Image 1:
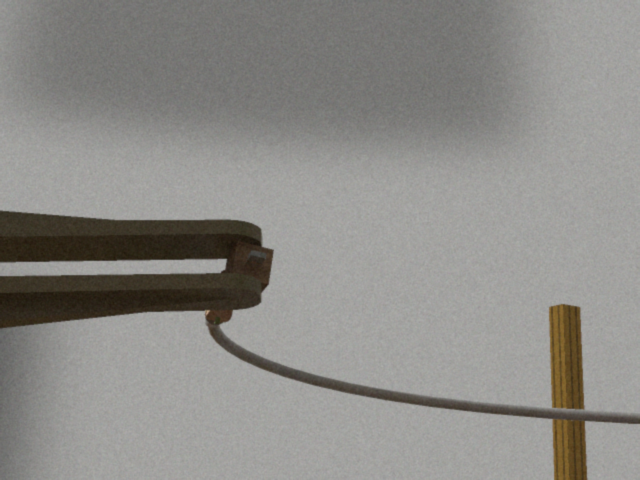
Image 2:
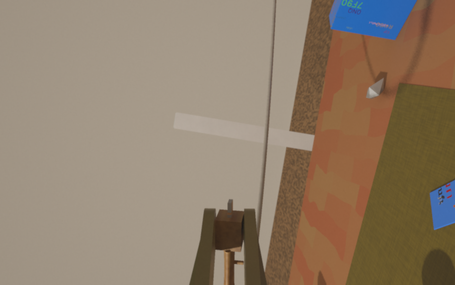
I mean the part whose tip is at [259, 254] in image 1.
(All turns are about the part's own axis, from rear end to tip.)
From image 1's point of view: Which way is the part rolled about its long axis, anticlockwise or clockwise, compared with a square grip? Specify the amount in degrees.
7° clockwise
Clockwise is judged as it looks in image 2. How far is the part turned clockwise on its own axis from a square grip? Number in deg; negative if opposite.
7
